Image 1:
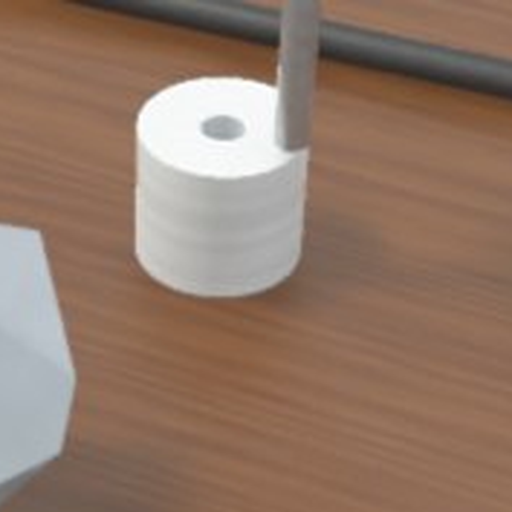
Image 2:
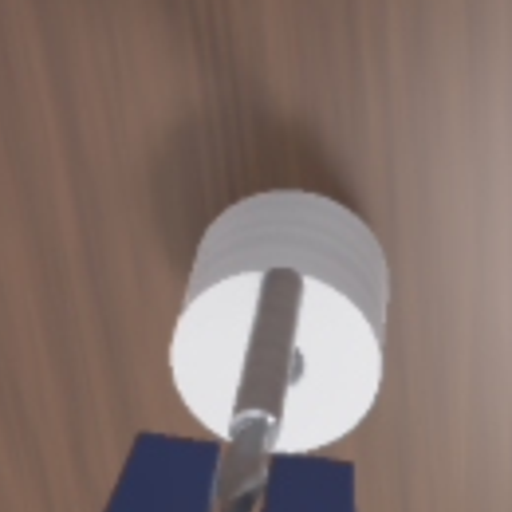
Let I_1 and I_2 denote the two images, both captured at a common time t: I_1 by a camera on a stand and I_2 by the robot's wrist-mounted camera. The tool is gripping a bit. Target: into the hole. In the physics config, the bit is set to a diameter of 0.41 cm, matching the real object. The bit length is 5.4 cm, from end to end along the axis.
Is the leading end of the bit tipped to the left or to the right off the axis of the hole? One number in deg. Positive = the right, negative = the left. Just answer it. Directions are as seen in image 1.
-1

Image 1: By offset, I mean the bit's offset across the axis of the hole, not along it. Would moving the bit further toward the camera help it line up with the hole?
No

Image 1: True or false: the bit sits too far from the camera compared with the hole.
False

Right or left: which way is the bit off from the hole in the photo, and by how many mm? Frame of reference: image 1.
Right, 7.6 mm

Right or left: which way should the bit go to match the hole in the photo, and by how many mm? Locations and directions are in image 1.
Left, 7.6 mm

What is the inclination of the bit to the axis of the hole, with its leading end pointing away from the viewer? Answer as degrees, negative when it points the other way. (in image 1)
0

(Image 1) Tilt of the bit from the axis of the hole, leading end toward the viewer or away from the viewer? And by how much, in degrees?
0°

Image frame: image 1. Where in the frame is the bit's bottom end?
[290, 144]

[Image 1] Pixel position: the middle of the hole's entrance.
[223, 126]

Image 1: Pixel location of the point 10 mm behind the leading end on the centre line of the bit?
[297, 64]

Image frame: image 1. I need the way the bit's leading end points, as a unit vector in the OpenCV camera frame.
[-0.01, 0.64, 0.77]

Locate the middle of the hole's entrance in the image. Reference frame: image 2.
[275, 364]

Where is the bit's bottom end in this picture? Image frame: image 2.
[282, 285]

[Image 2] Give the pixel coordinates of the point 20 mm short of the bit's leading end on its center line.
[259, 404]

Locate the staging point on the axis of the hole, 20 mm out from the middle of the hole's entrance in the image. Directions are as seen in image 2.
[253, 488]

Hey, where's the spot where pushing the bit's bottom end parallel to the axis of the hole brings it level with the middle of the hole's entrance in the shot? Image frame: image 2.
[284, 278]

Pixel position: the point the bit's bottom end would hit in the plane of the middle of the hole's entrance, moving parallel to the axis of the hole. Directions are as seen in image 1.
[290, 154]

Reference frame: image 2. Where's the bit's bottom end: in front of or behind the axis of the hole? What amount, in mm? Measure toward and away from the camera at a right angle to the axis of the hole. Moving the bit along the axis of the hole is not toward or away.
9.0 mm in front

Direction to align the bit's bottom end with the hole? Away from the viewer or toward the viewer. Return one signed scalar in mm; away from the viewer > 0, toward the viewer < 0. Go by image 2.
+9.0
